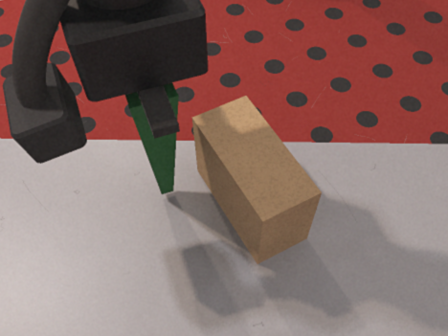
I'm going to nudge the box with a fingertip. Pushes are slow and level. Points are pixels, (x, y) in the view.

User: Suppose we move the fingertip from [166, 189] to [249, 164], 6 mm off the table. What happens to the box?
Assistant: It slides, and turns clockwise by about 45° (seen from above).
